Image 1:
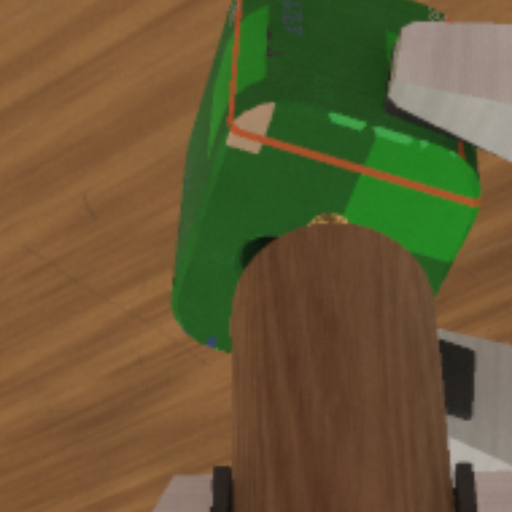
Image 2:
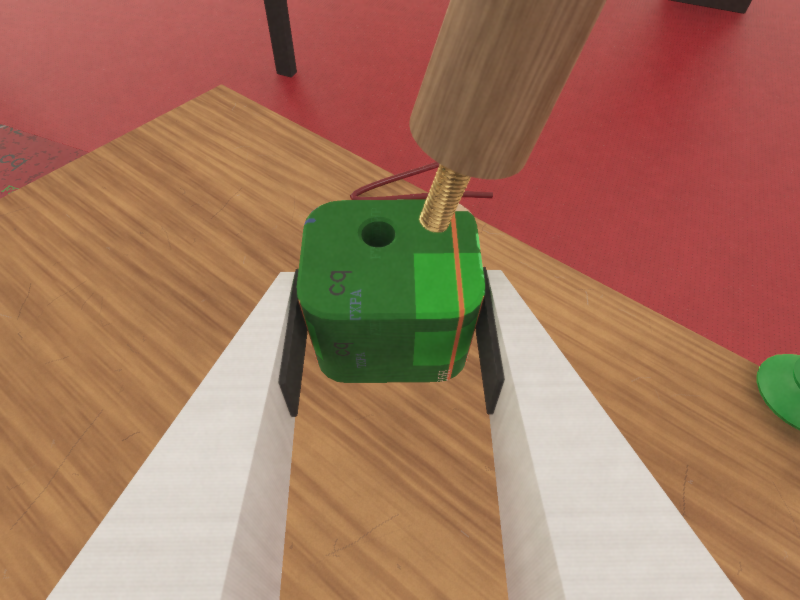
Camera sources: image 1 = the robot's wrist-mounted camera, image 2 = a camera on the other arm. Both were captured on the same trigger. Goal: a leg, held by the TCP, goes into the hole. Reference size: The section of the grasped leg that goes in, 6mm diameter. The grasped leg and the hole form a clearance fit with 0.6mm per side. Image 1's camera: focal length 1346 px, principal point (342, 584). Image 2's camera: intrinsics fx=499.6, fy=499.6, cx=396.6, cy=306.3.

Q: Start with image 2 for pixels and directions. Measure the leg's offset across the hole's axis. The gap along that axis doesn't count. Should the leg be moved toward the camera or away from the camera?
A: away from the camera
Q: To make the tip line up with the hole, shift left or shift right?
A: Left
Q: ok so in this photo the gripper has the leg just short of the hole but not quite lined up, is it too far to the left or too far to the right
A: too far to the right
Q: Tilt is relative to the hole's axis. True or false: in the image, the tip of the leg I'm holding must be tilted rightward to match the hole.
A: True
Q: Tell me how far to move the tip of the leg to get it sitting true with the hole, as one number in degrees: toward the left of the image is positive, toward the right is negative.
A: -13.5°
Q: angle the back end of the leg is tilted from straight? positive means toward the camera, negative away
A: -4.2°
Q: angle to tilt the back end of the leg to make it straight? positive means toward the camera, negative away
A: +4.2°
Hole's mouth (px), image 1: (270, 264)
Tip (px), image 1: (329, 237)
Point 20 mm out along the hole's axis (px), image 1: (265, 381)
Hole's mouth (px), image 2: (378, 231)
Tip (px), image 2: (433, 222)
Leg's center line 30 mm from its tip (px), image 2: (493, 78)
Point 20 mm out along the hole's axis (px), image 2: (374, 156)
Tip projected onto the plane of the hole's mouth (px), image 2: (431, 244)
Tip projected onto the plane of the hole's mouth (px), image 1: (329, 199)
